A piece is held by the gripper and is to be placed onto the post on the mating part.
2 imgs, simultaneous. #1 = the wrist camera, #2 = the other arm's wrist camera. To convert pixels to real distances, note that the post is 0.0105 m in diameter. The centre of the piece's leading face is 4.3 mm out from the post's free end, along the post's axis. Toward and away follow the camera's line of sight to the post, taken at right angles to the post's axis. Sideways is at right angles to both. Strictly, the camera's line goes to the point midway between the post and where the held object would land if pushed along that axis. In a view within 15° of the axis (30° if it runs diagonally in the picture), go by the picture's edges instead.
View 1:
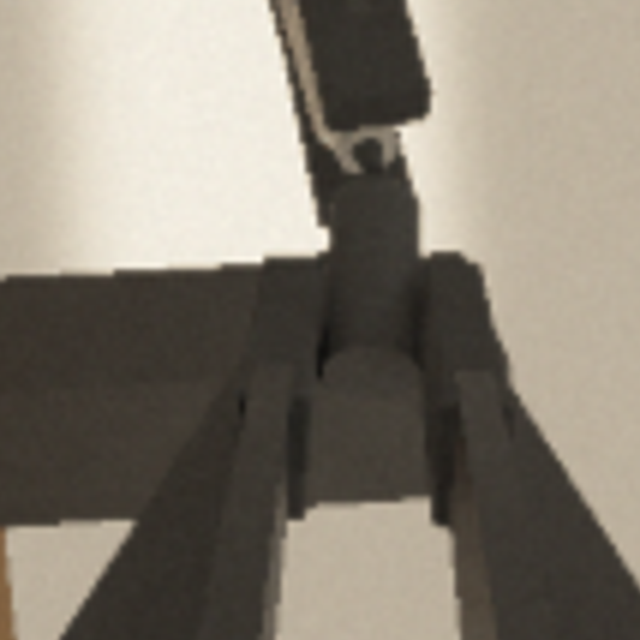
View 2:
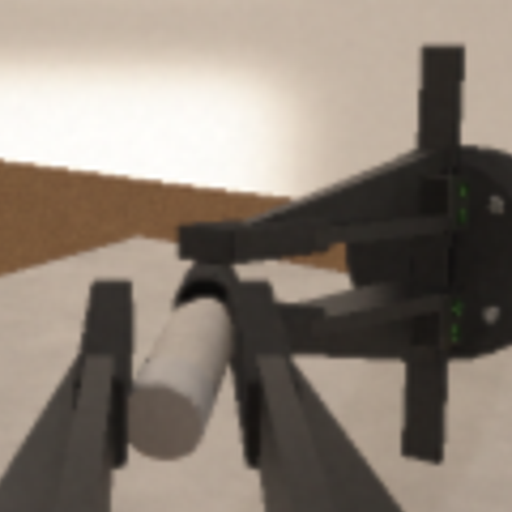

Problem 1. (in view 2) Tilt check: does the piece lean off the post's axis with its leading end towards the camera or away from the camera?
towards
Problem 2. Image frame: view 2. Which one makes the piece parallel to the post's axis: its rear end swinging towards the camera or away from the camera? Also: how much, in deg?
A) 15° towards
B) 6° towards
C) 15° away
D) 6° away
A
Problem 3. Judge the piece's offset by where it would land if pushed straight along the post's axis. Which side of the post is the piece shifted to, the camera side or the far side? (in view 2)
The far side, 1.5 mm.
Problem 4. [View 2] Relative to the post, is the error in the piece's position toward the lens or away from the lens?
Away from the lens
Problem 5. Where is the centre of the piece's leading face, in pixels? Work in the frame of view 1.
[375, 203]
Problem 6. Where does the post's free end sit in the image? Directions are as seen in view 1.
[374, 172]
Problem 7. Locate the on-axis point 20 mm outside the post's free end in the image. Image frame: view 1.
[403, 268]
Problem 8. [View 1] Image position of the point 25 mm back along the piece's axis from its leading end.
[372, 345]
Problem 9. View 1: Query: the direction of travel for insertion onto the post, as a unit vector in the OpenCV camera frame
[-0.19, -0.64, 0.74]
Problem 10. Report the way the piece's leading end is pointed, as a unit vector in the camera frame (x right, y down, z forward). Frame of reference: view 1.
[0.04, -0.74, 0.67]
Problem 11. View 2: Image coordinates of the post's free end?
[212, 311]
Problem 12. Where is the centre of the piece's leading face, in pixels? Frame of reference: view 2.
[204, 305]
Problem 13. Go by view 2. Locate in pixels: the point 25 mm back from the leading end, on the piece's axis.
[210, 288]
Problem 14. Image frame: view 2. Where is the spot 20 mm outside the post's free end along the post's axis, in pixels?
[227, 277]
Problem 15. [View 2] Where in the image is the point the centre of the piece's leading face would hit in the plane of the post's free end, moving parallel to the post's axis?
[201, 313]
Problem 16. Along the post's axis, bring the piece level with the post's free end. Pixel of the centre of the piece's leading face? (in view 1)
[369, 184]
